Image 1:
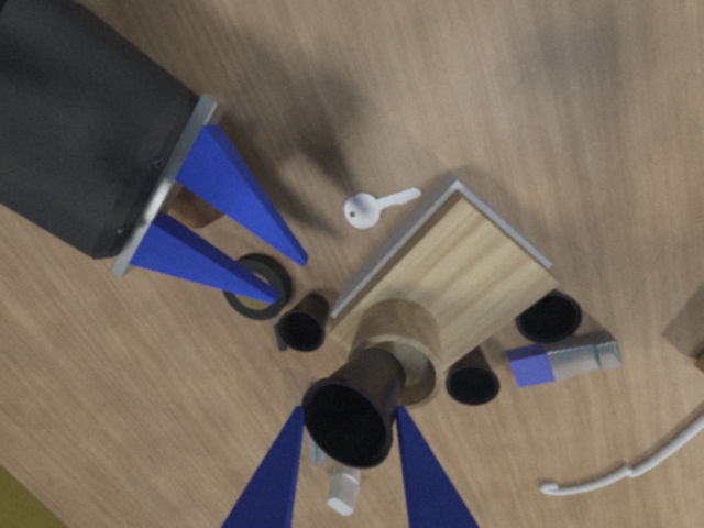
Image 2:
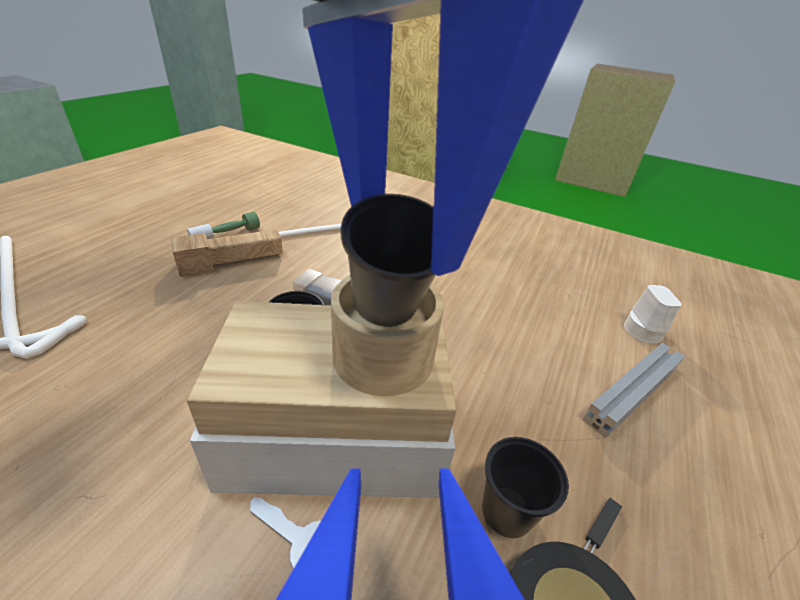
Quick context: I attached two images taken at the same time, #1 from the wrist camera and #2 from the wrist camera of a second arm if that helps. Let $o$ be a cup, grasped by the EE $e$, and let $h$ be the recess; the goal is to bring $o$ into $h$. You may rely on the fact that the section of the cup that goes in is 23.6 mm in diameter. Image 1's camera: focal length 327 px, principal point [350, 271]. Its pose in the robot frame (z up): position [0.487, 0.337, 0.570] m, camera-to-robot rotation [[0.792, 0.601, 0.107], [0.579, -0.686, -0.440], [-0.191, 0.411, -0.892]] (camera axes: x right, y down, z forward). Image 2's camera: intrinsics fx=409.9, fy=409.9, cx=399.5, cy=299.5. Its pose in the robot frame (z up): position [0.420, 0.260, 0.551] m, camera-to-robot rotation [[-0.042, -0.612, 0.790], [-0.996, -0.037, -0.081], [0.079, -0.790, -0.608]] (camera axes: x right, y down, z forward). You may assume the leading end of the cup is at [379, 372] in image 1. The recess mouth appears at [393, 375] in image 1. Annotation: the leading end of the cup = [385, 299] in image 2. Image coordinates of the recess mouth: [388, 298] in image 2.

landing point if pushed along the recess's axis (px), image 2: [384, 311]
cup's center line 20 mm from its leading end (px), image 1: [360, 400]
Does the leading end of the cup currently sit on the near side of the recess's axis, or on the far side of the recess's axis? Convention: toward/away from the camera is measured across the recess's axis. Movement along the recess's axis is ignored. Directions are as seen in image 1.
near side
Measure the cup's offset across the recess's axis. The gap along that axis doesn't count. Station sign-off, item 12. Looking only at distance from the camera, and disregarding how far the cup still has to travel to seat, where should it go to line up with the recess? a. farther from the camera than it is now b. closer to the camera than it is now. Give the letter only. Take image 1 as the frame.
a
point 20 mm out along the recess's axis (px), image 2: [391, 253]
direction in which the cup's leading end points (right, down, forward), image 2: [-0.14, 0.59, 0.80]
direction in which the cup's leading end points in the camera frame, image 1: [0.44, -0.27, 0.86]
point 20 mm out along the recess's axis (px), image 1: [389, 411]
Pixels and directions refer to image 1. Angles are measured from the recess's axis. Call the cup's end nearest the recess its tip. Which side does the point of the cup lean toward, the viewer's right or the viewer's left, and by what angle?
The viewer's right, 15°
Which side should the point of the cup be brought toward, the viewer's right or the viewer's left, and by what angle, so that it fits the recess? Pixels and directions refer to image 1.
The viewer's left, 15°
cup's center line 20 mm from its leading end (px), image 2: [393, 262]
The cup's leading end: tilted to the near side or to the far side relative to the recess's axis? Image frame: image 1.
far side
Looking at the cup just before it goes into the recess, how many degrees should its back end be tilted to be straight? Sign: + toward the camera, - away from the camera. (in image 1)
-6°
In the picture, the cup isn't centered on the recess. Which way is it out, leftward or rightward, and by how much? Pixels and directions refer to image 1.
Leftward, 6 mm
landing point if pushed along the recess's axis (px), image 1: [380, 363]
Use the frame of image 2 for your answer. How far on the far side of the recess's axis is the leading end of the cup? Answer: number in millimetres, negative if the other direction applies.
-8
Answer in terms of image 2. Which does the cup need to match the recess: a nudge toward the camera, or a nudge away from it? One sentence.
It needs a nudge away from the camera.
